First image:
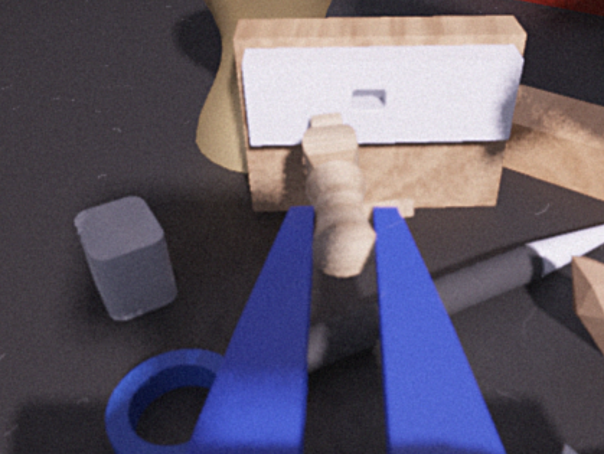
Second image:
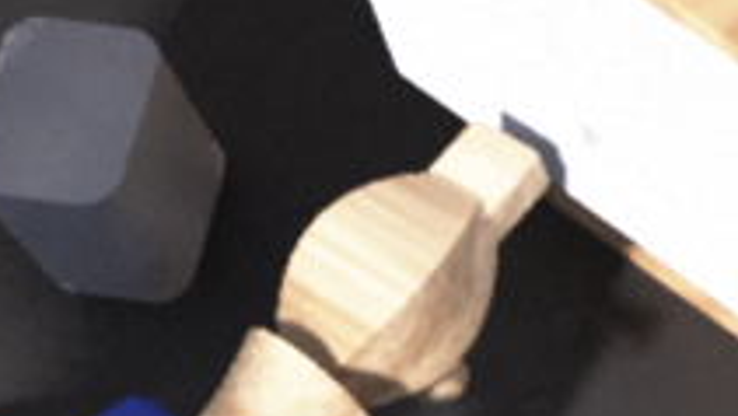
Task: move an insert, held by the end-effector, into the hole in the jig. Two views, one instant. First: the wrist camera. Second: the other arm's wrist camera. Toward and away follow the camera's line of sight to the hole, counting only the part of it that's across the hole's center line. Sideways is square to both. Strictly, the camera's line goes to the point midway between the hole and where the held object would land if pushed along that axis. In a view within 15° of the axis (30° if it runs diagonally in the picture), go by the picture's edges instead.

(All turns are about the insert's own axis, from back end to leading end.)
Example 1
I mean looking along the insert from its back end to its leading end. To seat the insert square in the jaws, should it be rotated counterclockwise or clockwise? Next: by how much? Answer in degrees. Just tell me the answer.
clockwise, 5°
